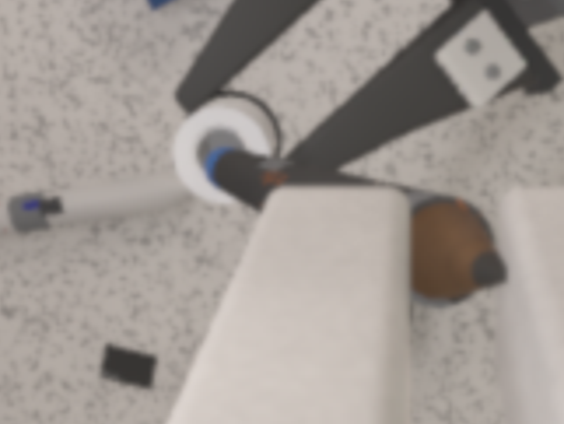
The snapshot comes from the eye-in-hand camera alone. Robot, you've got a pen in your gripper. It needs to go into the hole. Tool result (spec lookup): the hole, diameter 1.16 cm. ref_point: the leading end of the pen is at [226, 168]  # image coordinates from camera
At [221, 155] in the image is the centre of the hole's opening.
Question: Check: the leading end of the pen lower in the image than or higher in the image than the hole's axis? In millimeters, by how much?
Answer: 1.0 mm lower
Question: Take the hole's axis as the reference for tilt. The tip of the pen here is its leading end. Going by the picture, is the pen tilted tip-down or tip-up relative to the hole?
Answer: tip-down
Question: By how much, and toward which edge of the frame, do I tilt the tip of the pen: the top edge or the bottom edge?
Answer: 6° toward the top edge
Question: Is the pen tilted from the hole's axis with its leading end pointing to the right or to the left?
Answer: left
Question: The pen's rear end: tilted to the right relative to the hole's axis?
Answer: yes
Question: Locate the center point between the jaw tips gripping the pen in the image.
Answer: [453, 281]
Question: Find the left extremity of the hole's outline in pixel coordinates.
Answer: [195, 156]
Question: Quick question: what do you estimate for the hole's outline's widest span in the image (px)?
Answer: 53
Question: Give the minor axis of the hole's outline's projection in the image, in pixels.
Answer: 50
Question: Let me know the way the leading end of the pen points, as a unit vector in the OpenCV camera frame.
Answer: [-0.33, -0.21, 0.92]
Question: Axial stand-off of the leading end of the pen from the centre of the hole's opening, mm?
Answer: Can't tell exactly from nearly end-on: probably 0 to 17 mm. A look from the side would help.
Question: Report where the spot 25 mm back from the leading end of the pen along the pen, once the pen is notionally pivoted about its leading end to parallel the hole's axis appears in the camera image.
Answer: [211, 191]
